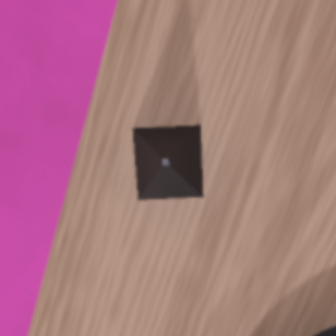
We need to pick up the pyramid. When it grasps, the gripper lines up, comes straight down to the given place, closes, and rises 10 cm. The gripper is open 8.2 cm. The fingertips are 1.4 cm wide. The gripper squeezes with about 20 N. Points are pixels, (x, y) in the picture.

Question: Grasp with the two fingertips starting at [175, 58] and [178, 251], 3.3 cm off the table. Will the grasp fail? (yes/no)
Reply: no
